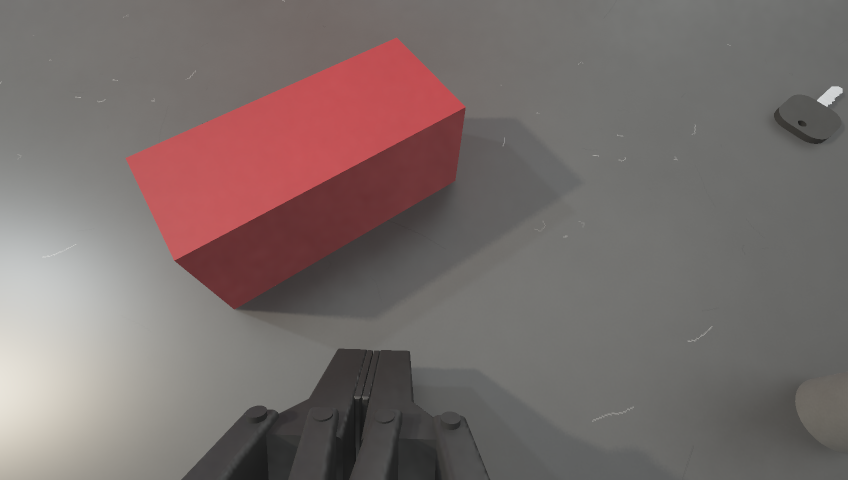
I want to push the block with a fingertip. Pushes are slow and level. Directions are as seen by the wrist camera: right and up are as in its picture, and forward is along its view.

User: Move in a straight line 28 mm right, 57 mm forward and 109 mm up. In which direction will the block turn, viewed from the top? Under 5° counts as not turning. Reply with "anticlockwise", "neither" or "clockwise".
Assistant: anticlockwise

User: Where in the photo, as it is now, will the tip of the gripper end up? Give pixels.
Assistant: [450, 99]

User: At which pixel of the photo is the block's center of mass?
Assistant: [316, 171]

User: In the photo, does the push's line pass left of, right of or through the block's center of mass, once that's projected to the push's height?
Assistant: Right of it

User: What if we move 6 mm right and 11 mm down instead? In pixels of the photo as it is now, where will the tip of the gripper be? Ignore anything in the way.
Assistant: [391, 415]
